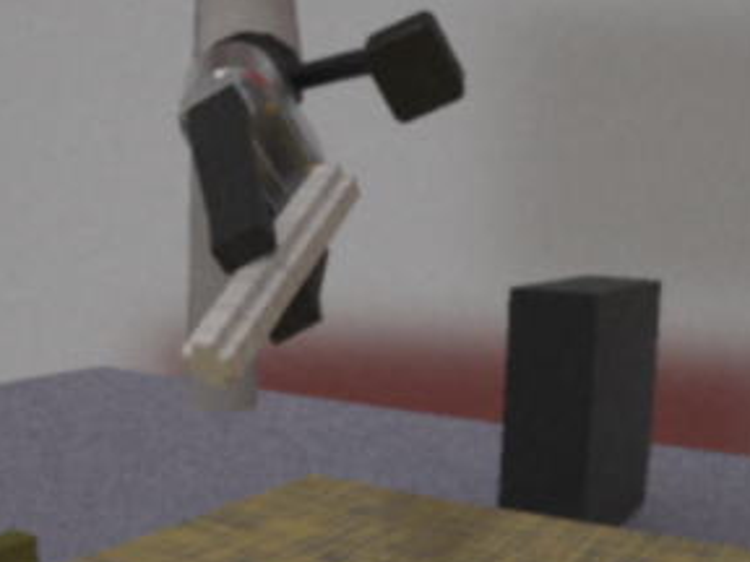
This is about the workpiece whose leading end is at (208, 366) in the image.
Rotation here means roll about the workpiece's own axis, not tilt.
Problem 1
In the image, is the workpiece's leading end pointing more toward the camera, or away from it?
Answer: toward
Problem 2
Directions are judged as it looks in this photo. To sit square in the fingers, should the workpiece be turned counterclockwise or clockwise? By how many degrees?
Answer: counterclockwise, 16°
